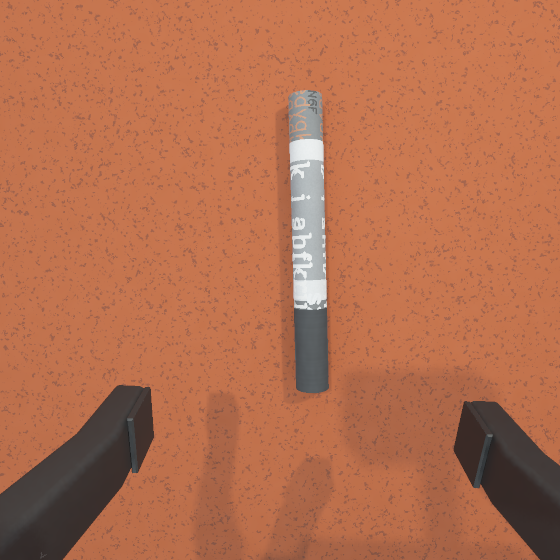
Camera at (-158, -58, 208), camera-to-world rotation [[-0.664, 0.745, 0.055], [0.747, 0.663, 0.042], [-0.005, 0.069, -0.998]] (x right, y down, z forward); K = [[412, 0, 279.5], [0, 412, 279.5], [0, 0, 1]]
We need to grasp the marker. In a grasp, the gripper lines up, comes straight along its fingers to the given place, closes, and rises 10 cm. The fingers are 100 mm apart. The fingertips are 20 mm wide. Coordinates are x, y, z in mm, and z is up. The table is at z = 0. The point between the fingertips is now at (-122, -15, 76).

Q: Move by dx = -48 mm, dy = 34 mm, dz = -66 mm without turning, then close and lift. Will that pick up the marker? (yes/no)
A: no
